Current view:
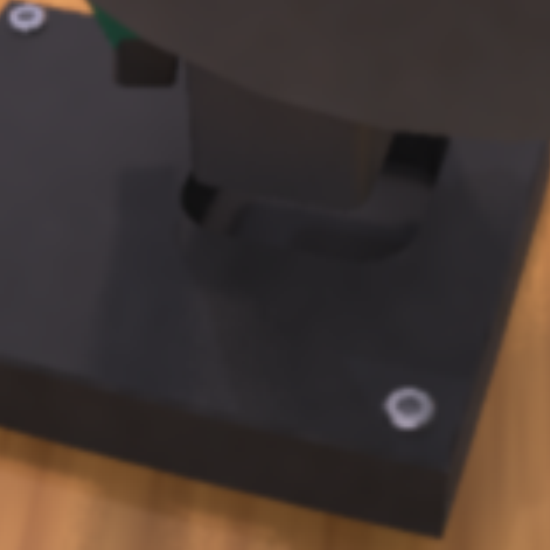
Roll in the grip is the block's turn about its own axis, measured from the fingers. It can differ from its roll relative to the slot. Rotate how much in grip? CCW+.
+20.7°
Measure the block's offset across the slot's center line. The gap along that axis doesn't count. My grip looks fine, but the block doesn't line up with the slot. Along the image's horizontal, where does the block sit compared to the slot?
To the left of it.
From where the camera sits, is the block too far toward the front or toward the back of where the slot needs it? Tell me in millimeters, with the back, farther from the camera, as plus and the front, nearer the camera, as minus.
-2.8 mm
